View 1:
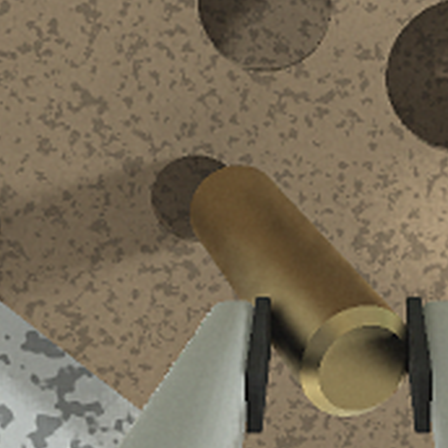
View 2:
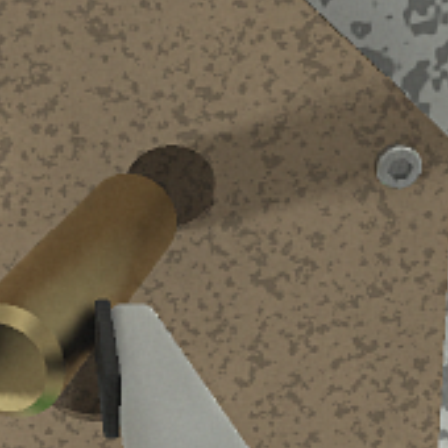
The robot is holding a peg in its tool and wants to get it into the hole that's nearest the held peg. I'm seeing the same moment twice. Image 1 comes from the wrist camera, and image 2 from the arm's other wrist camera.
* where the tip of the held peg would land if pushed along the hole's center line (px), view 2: [130, 198]
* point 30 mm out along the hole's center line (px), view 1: [166, 293]
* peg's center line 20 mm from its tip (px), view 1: [282, 268]
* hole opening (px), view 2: [169, 189]
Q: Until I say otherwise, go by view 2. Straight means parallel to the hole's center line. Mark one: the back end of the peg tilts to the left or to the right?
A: left
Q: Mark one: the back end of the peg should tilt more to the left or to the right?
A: right
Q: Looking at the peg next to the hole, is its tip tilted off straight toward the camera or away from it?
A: Its tip is tilted off away from the camera.
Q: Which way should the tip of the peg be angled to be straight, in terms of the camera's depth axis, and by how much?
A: Toward the camera, 8°
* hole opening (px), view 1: [197, 198]
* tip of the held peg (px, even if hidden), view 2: [134, 214]
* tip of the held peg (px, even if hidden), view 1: [231, 205]
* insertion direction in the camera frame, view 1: [0.00, -0.28, 0.96]
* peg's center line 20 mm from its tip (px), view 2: [83, 273]
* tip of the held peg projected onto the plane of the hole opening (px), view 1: [235, 190]
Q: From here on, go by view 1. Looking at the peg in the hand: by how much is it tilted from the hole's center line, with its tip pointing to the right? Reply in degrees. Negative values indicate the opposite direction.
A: -21
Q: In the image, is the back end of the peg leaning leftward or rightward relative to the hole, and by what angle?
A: Rightward, 21°
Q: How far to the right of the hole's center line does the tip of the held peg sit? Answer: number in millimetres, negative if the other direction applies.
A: 4.4
